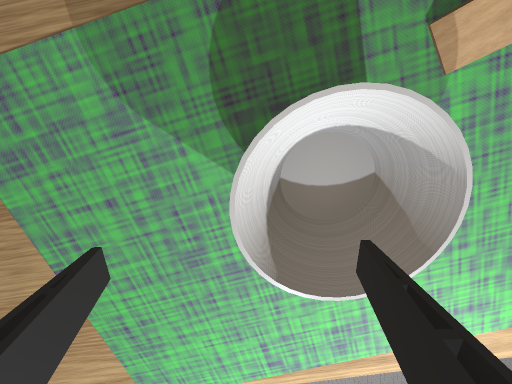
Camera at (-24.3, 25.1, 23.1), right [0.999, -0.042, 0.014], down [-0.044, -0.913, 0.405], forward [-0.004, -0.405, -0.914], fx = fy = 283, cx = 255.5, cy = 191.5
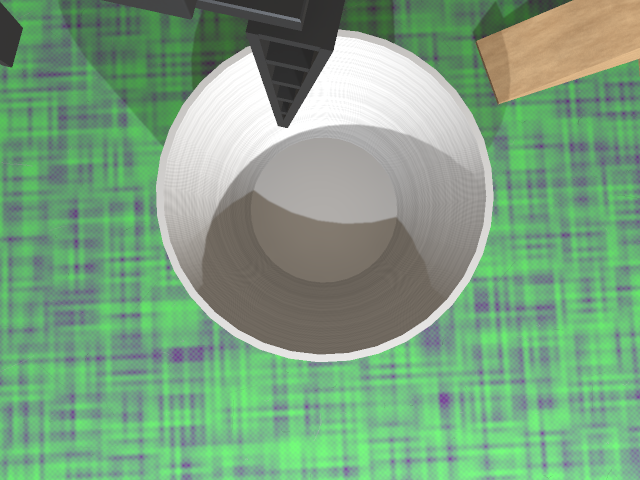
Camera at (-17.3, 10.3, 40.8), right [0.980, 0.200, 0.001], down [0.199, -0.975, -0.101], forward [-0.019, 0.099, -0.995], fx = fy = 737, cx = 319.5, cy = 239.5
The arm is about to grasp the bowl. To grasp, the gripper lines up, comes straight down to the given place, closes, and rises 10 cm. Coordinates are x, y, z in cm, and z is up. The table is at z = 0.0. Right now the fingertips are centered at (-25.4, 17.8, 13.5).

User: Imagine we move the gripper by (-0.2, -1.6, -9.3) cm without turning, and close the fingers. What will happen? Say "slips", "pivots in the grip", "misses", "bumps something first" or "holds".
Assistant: pivots in the grip

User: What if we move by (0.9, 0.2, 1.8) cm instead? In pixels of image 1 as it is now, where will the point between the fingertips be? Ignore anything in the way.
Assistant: (253, 286)

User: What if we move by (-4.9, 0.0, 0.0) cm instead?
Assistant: (114, 265)
